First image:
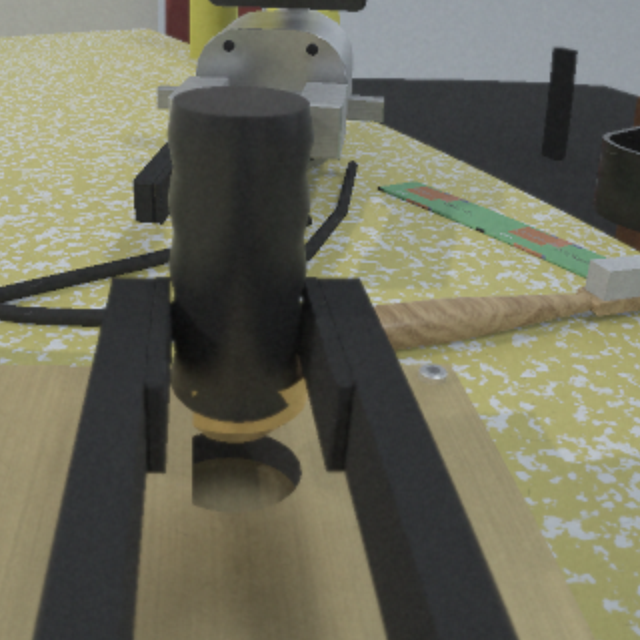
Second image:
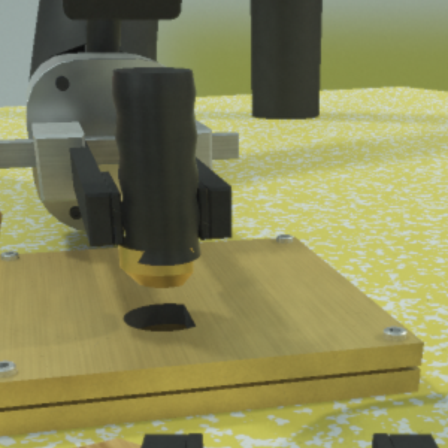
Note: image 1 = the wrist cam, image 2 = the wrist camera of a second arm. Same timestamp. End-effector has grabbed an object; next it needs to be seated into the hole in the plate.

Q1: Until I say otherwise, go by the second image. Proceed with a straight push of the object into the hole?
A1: Yes. It's lined up and straight, so push it straight in.
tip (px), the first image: (233, 416)
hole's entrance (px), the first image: (232, 468)
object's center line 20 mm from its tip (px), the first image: (236, 300)
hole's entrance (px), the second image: (165, 316)
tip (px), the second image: (163, 279)
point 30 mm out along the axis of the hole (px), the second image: (159, 201)
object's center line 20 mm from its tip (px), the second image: (159, 201)
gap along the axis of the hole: 10.1 mm
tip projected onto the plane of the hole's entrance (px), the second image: (165, 316)
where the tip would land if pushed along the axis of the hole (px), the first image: (232, 468)
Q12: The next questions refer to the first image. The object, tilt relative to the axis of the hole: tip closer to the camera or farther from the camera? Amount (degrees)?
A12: 0°
